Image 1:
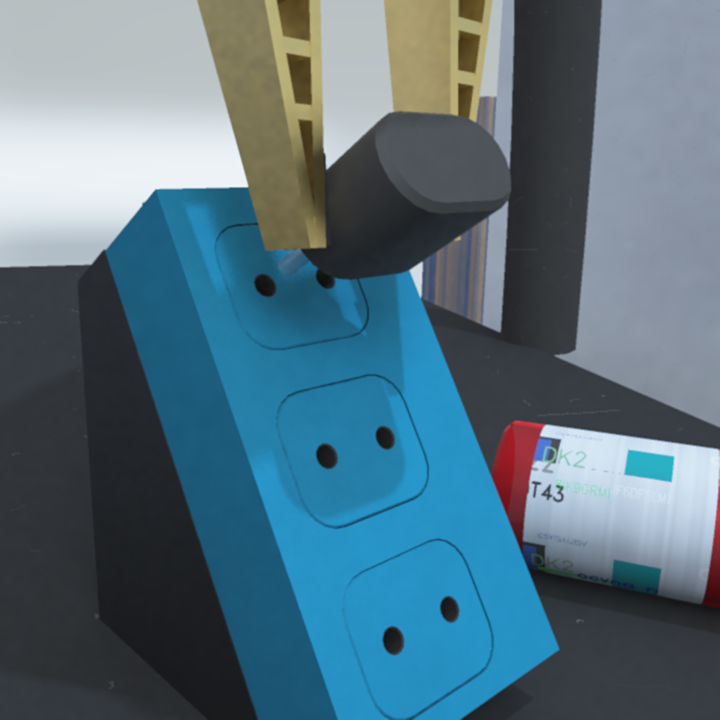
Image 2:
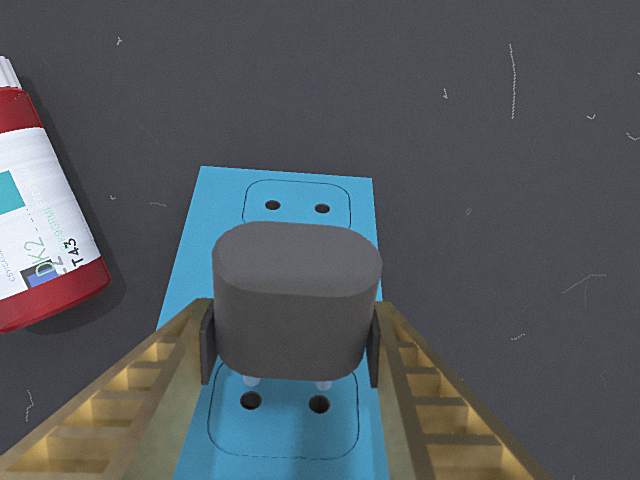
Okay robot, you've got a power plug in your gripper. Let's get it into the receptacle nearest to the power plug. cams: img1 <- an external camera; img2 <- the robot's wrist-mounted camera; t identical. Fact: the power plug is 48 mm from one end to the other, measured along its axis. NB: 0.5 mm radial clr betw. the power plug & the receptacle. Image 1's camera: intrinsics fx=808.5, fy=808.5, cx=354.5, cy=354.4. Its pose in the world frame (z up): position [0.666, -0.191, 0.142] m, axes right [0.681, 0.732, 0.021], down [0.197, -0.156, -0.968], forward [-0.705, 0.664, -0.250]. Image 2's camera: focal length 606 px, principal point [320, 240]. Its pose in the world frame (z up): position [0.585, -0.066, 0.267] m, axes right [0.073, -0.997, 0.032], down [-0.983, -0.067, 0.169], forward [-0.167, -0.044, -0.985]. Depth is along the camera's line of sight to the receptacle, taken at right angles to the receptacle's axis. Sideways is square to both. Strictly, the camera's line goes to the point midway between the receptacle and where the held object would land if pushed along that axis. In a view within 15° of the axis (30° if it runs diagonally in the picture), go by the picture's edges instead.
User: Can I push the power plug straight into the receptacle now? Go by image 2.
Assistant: Yes. It's lined up and straight, so push it straight in.

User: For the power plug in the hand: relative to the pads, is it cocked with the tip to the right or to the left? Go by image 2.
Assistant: Left
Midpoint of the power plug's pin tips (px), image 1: [316, 265]
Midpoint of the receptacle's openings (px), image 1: [296, 281]
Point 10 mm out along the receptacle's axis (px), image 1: [318, 264]
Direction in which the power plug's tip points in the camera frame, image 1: [-0.58, 0.35, 0.73]
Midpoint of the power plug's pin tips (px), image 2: [287, 382]
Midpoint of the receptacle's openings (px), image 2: [285, 402]
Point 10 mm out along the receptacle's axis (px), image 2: [286, 381]
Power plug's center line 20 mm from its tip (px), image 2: [291, 335]
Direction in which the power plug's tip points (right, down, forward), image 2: [-0.08, 0.74, 0.67]
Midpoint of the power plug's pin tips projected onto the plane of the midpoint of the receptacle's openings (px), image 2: [286, 402]
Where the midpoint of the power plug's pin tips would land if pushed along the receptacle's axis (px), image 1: [295, 281]
